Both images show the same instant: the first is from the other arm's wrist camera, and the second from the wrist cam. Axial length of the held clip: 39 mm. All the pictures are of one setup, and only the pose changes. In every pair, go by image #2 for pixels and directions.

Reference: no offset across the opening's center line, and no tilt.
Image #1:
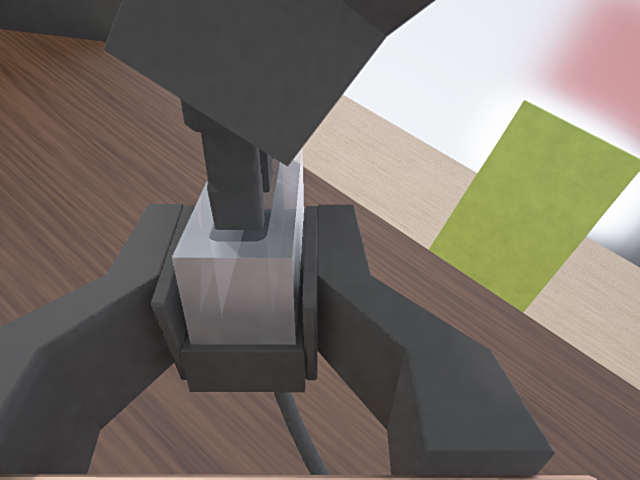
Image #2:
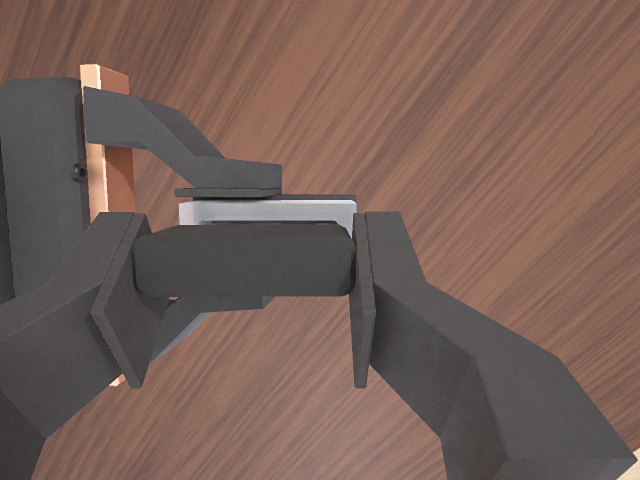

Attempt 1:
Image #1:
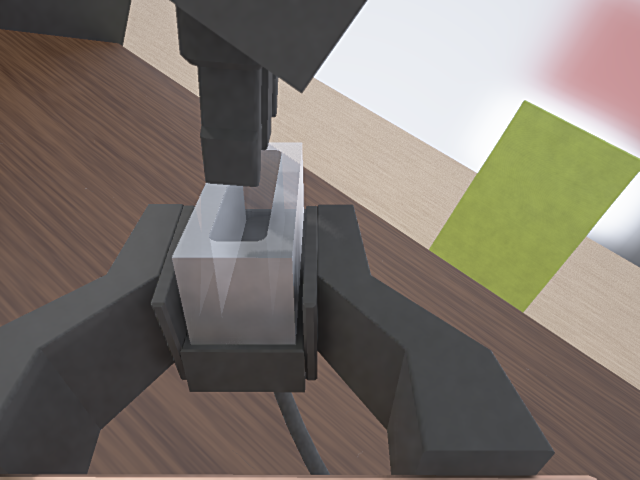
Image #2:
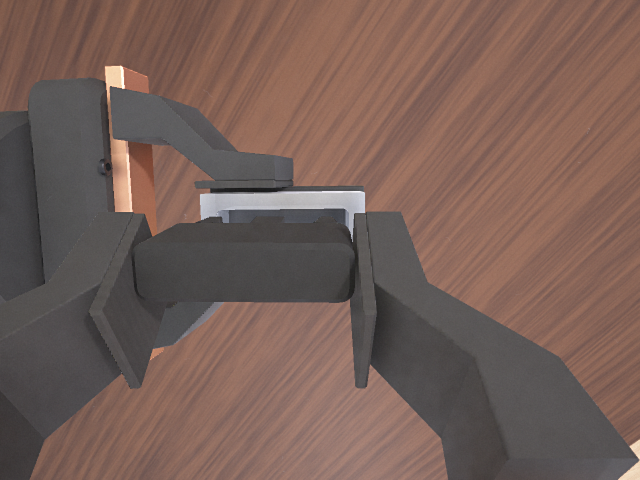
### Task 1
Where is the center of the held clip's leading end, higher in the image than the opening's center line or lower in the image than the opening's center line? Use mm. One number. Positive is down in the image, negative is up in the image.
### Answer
0

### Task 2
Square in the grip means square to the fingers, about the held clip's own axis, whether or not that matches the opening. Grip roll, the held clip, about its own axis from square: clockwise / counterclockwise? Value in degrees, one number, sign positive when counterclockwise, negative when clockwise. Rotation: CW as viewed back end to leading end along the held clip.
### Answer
0

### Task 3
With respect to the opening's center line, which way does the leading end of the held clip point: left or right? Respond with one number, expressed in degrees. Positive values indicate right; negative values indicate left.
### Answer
2

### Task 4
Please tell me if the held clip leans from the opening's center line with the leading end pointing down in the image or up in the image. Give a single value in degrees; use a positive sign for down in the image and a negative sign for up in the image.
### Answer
-5

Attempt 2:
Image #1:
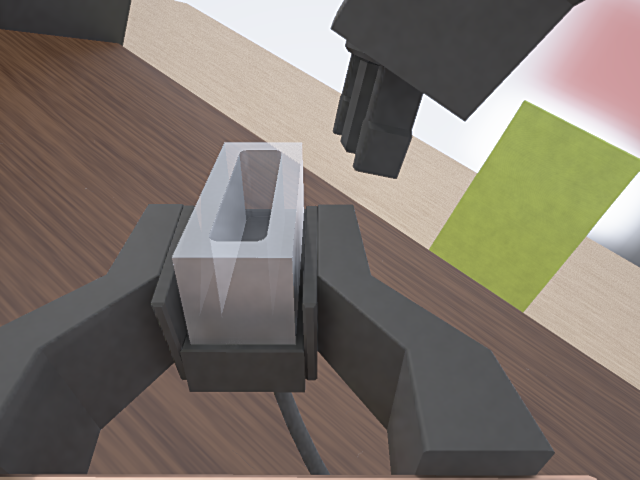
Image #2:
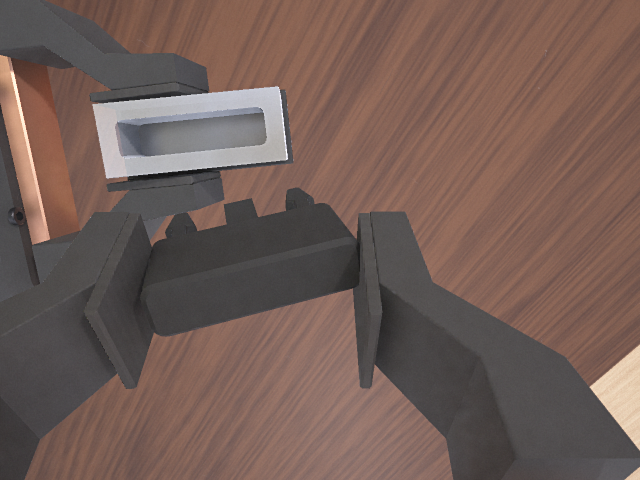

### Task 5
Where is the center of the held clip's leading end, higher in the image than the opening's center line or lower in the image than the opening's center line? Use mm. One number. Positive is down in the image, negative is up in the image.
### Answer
20

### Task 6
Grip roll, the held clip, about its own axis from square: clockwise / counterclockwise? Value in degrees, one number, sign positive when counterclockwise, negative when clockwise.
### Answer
9

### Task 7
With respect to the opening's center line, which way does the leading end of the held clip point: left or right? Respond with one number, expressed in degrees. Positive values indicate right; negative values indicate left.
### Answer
-10

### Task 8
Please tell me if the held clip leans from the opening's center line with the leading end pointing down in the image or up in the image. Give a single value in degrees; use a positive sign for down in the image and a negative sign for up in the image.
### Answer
-12
